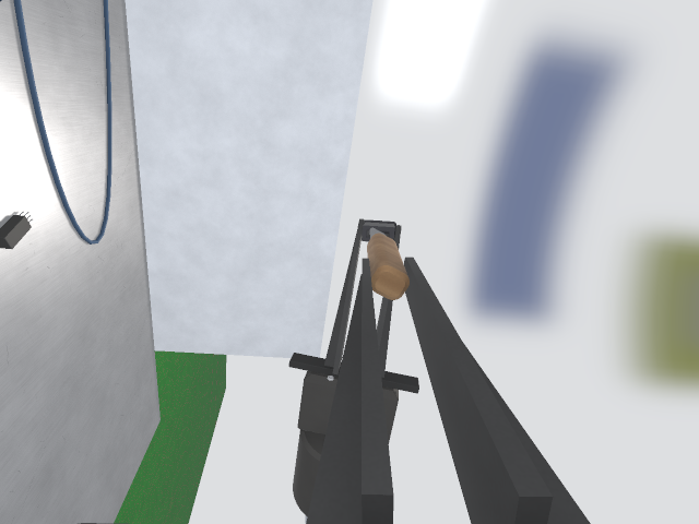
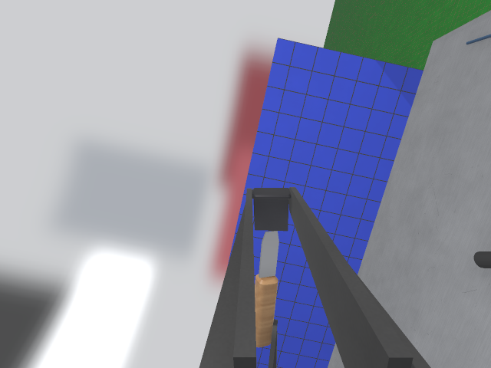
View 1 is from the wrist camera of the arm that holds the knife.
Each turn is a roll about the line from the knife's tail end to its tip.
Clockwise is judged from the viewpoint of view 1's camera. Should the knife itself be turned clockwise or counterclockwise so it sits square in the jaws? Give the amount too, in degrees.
counterclockwise, 30°

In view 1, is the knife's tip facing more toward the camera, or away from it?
away
